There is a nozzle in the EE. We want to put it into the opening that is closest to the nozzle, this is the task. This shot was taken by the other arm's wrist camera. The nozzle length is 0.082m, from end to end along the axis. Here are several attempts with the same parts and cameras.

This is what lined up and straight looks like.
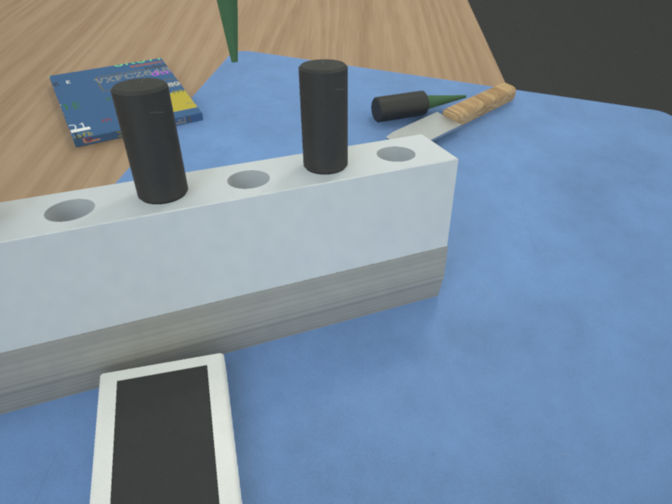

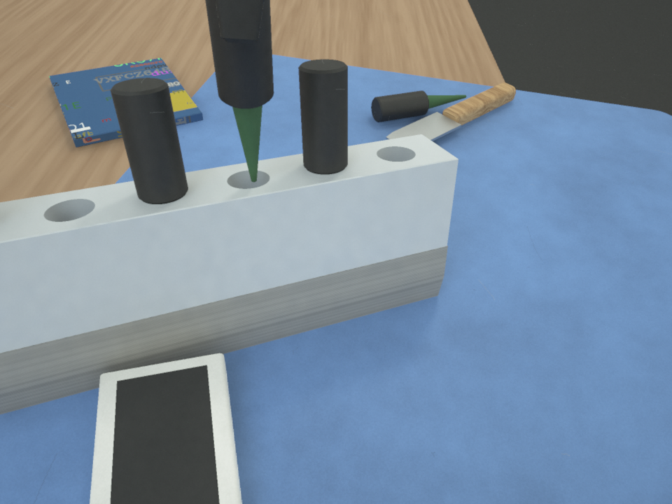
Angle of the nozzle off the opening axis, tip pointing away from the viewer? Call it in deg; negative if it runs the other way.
16
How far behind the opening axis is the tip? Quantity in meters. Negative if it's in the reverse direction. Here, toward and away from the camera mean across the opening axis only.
-0.0025
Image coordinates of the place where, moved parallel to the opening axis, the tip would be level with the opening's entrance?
x=254, y=181

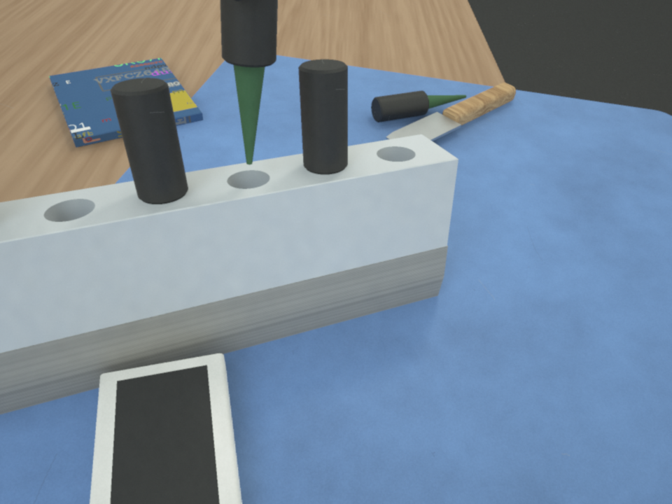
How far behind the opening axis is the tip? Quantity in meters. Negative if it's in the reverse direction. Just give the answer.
-0.0020
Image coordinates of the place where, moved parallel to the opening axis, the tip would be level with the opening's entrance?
x=251, y=181

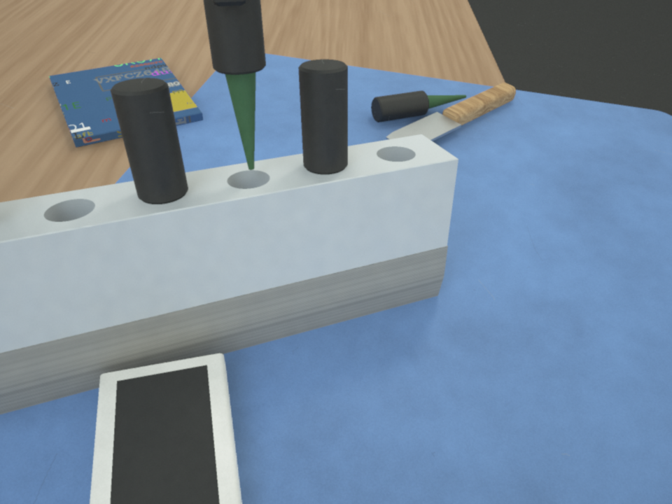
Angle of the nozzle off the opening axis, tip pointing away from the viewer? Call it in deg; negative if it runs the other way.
0
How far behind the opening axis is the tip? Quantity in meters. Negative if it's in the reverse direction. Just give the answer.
0.0004
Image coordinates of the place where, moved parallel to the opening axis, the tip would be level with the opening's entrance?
x=252, y=178

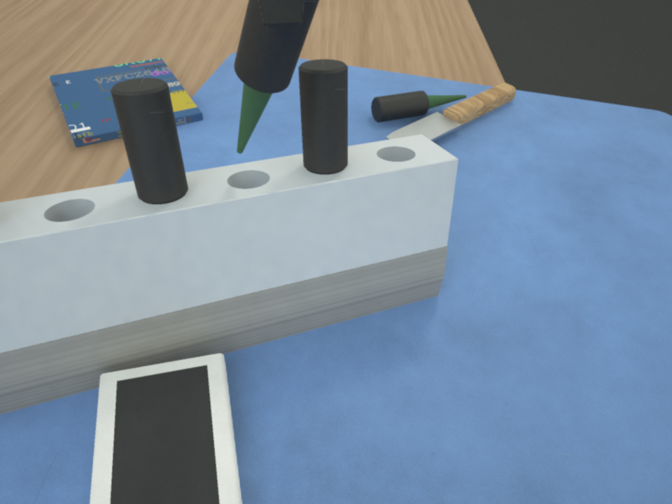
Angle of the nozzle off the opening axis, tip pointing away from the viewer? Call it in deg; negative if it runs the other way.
28
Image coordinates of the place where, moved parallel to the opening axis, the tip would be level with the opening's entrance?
x=243, y=179
